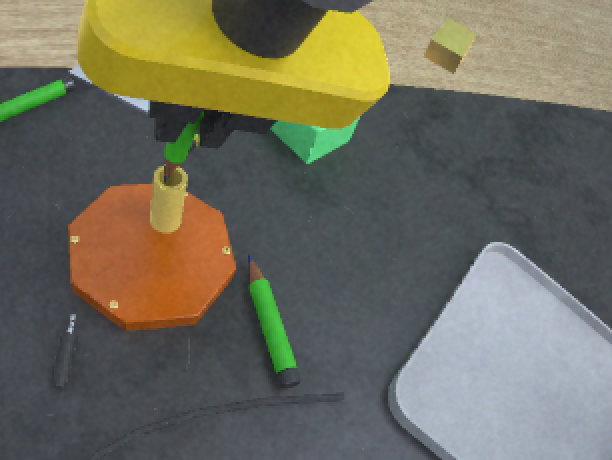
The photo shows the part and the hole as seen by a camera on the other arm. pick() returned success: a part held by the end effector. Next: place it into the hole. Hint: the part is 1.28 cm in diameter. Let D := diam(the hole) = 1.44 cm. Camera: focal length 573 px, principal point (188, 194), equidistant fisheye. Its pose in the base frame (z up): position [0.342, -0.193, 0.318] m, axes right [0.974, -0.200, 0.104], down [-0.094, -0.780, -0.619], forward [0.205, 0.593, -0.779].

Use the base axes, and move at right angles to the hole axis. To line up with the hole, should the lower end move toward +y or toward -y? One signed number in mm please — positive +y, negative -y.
+2.6
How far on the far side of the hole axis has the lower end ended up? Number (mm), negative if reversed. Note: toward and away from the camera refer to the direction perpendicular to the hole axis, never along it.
-3.6
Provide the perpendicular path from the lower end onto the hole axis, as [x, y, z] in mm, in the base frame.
[4.1, 2.6, 0.0]
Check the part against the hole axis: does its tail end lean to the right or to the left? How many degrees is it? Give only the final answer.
10° right
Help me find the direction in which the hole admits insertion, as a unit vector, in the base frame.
[0.00, 0.00, -1.00]
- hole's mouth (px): (170, 177)
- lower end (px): (164, 180)
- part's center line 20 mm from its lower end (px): (173, 157)
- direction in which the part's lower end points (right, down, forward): [-0.29, 0.65, 0.71]
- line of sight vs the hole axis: 40°
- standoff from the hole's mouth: 0.3 mm
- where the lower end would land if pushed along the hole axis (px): (164, 181)
